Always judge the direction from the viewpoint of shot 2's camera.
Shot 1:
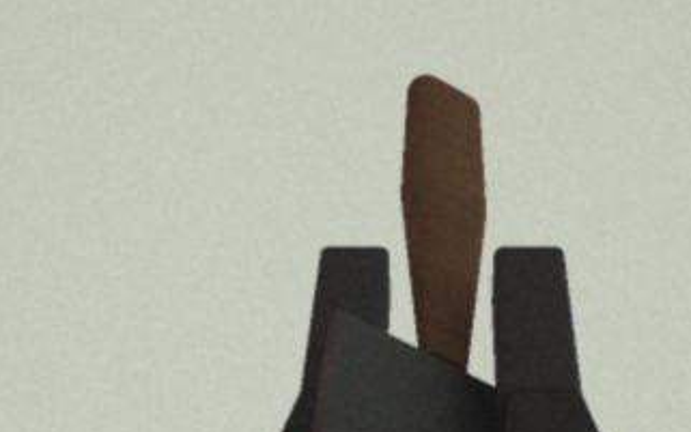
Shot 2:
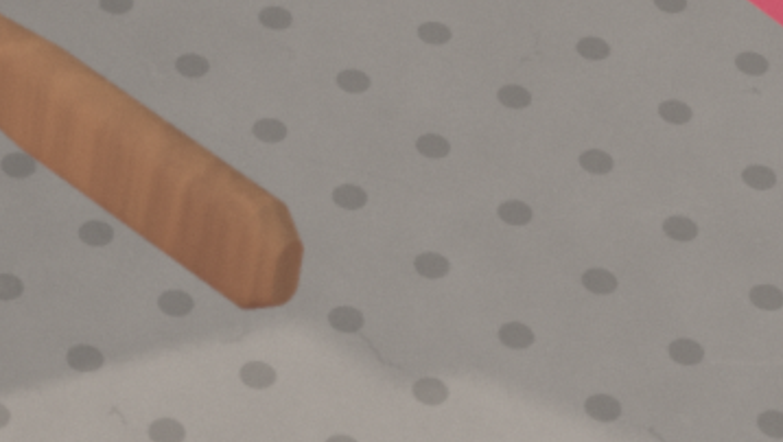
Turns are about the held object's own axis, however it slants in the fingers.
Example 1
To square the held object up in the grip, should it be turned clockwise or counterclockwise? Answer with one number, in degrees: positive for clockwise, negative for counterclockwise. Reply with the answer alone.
31
